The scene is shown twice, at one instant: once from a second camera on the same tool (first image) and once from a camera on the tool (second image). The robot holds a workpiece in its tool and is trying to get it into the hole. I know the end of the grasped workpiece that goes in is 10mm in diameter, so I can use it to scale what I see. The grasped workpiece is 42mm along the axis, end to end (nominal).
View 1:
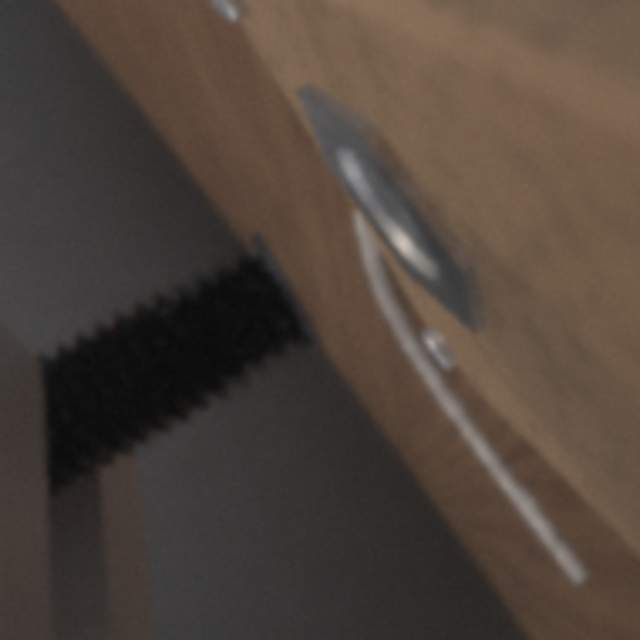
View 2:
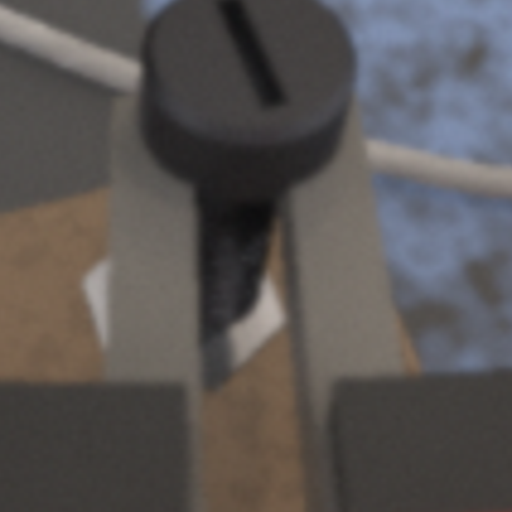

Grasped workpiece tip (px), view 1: (291,288)
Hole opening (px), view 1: (387,212)
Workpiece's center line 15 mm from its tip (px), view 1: (109,391)
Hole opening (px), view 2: (183,301)
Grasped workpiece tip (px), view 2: (216,291)
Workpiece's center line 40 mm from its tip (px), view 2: (248,63)
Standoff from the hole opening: 10 mm
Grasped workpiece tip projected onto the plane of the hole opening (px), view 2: (213,324)
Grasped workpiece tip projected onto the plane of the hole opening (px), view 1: (397,207)
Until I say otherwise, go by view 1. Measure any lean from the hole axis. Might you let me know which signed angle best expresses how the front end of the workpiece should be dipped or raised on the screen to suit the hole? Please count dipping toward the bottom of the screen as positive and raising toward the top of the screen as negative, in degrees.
-7°
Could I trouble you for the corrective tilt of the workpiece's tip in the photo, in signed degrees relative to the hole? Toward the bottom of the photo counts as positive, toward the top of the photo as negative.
-7°
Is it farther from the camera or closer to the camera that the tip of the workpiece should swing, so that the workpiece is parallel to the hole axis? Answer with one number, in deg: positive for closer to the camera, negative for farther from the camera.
-2
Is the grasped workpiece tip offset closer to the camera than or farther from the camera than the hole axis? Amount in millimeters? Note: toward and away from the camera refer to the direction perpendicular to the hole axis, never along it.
Closer, 4 mm
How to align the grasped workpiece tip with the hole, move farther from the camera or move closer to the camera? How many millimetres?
Farther, 4 mm
